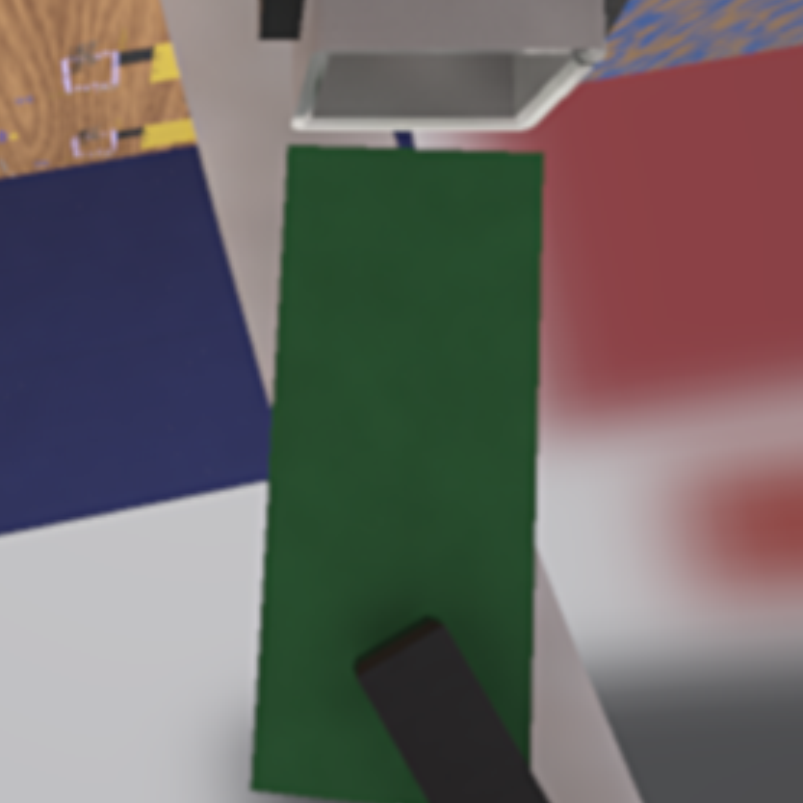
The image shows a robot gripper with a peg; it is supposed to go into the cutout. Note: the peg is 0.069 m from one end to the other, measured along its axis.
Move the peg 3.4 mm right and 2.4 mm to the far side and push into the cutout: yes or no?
No. Swing the peg's rear end 4° right, pivoting on its tip. Twist it 7° clockwise, as seen from its rear end. Then make that move, and slide it straight in.

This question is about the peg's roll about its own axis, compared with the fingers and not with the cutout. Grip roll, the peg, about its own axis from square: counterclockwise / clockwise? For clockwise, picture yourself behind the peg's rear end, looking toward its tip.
Counterclockwise

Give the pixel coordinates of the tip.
[407, 178]

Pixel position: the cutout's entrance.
[433, 94]

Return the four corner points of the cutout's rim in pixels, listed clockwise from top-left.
[332, 56], [583, 56], [515, 125], [309, 125]

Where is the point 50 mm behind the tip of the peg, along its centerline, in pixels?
[391, 595]

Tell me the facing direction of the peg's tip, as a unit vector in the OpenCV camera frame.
[0.07, -0.99, 0.15]

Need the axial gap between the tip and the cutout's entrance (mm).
11.3 mm

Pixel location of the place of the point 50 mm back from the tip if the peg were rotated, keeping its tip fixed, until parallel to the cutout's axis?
[419, 596]

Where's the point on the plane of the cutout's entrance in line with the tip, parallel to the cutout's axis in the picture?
[405, 90]

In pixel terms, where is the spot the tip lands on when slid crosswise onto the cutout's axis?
[435, 181]
